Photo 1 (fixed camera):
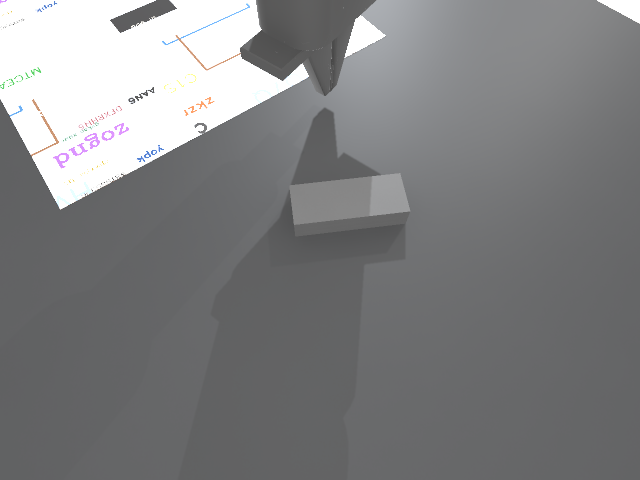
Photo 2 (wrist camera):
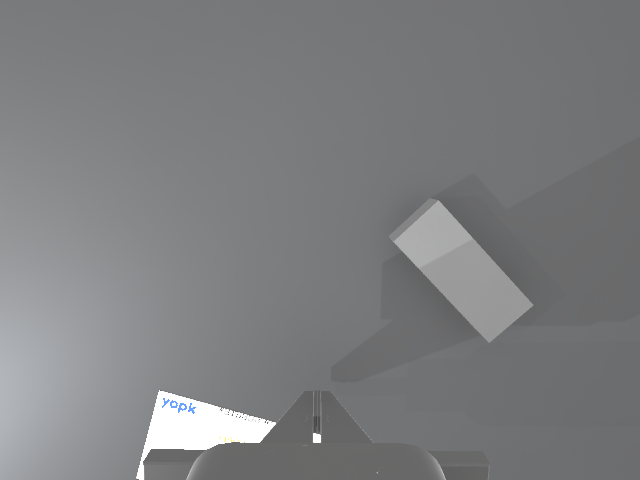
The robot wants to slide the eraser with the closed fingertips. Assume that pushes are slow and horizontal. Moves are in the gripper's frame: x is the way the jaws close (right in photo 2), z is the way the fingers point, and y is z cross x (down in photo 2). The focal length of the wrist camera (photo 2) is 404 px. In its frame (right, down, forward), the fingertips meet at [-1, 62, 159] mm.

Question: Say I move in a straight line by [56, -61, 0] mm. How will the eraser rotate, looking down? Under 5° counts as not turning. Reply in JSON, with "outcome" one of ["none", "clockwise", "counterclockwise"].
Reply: {"outcome": "clockwise"}
